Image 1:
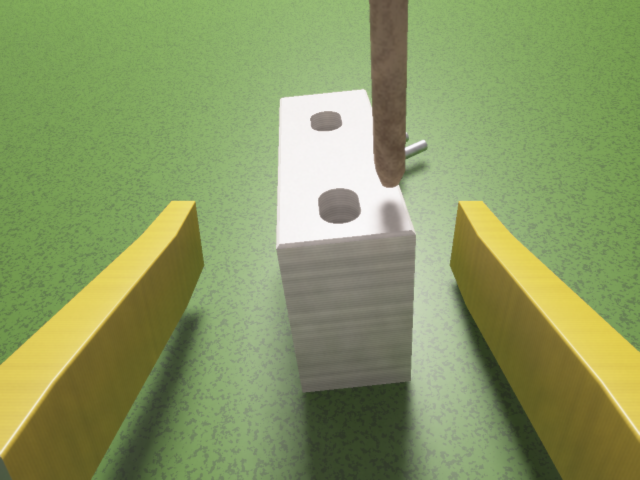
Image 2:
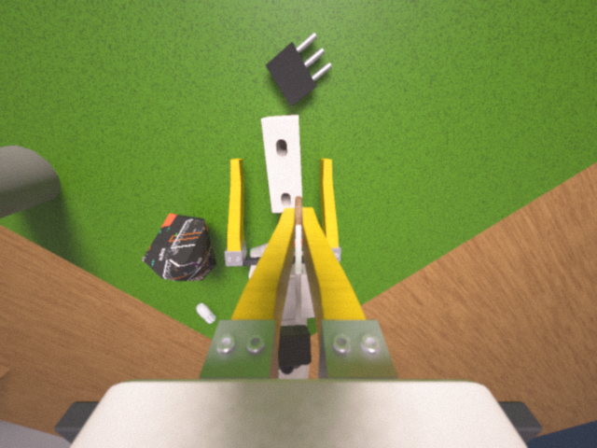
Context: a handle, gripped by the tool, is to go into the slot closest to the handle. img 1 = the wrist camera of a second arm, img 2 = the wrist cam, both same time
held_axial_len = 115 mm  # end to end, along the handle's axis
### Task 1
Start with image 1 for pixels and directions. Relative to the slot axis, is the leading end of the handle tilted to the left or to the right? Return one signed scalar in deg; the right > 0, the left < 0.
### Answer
0
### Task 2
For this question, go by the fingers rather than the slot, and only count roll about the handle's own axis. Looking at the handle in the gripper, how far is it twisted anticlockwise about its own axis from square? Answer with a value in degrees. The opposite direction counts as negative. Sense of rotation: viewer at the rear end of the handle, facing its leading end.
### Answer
0
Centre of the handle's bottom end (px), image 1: (389, 179)
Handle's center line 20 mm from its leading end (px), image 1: (388, 92)
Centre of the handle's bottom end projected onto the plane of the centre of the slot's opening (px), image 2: (298, 198)
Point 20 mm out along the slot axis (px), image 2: (284, 209)
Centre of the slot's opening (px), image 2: (286, 200)
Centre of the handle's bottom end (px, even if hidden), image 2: (298, 199)
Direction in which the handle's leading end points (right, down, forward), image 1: [0.08, 0.79, 0.61]
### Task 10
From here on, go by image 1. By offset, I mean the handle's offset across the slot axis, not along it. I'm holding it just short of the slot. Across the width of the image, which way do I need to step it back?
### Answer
To the left.
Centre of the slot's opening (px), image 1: (339, 205)
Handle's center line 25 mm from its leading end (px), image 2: (298, 211)
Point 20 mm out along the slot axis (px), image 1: (332, 121)
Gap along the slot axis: 4 mm
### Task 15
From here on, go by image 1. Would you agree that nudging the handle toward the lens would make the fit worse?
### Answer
No
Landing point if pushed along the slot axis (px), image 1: (389, 196)
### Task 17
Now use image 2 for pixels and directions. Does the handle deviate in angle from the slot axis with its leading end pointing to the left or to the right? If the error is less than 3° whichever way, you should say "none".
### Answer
none
